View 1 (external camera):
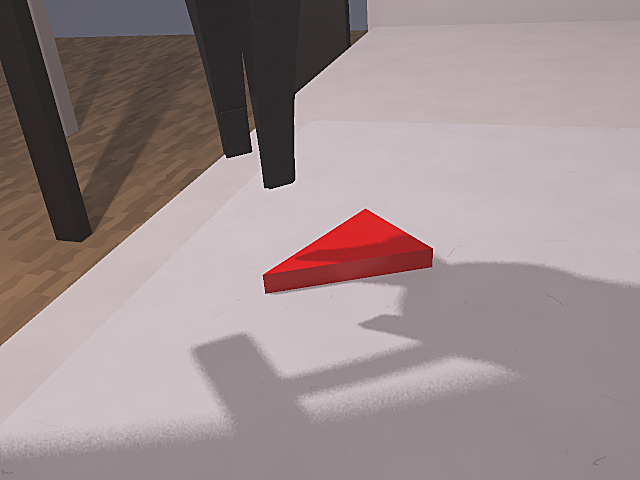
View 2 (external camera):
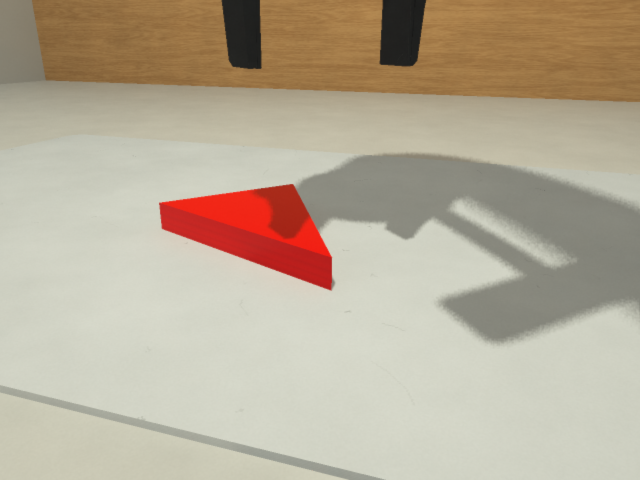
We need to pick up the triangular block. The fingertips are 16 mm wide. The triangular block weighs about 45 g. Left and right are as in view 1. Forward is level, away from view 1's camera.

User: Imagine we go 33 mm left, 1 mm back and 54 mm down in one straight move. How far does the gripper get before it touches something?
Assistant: All the way
